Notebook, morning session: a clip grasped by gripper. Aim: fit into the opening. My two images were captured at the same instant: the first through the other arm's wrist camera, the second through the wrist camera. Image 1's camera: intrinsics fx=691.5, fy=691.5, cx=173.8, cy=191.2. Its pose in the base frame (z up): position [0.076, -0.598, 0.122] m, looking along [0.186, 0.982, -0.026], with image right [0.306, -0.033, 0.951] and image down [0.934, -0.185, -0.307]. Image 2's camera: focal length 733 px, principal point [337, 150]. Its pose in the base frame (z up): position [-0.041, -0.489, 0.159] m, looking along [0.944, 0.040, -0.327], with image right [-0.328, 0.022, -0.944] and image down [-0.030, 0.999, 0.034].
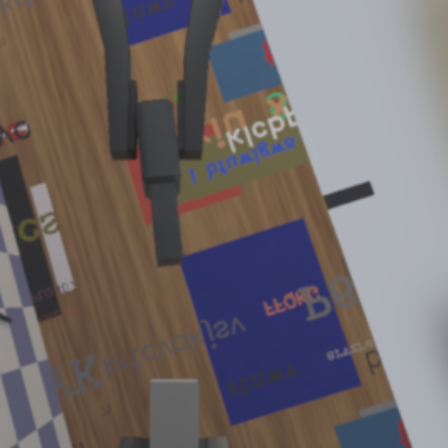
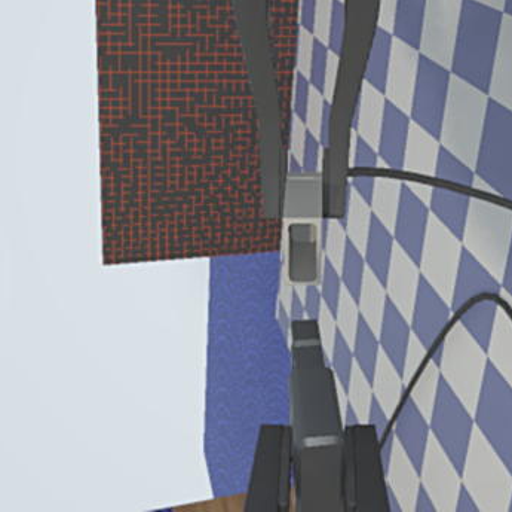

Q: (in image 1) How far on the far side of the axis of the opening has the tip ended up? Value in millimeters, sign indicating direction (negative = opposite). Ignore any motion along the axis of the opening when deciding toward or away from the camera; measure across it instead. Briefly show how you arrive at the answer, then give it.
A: Image 1: tip at [169, 262], opening at [174, 380]
Image 2: tip at [304, 348], opening at [302, 253]
Let g be the gap along the axis, d the offset away from image 1's camera, and s the offset to the right in image 1
s ≈ -1.1 mm
In image 1 it looks 27.9 mm out along the axis: 1.0 g - 0.03 d = 27.9
In image 2 it looks 21.9 mm out along the axis: 0.62 g + 0.79 d + 0.03 s = 21.9
Solving: g = 28.1 mm, d = 5.7 mm
Final answer: 5.7

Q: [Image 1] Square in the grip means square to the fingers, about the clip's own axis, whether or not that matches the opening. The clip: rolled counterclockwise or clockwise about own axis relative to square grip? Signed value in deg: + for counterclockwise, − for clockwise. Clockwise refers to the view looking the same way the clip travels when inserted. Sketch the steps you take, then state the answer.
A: Across its tip, its midline runs from [156, 263] to [182, 260]
Square in the fingers, that would run from [156, 263] to [182, 260]
So it's rolled about 0°
Final answer: 0

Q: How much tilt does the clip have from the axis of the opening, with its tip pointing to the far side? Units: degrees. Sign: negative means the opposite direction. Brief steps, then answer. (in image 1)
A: Tip at [169, 262]
30 mm back along its center line: [157, 144]
If it were straight, that would be at [170, 146]
The difference has a component of 3.2 px to the near side
At about 1.4 px/mm, that's 3.2 / 1.4 = 2.3 mm
Its tail end leans asin(2.3 / 30) = 4° that way, so its tip points to the far side
Final answer: 4

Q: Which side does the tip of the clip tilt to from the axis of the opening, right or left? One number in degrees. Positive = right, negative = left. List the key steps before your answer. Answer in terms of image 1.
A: Tip at [169, 262]
30 mm back along its center line: [157, 144]
If it were straight, that would be at [170, 146]
The difference has a component of 12.5 px left
At about 3.93 px/mm, that's 12.5 / 3.93 = 3.2 mm
Its tail end leans asin(3.2 / 30) = 6° that way, so its tip points right
Final answer: 6
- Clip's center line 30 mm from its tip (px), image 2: [316, 449]
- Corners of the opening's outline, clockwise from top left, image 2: [288, 223], [316, 223], [316, 282], [289, 281]
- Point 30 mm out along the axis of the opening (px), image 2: [299, 335]
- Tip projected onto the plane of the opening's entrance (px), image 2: [306, 271]
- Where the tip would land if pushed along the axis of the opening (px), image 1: [169, 381]

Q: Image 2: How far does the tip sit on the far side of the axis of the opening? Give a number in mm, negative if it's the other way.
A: 5.9

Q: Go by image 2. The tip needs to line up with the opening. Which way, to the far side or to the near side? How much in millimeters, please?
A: Near side, 5.9 mm
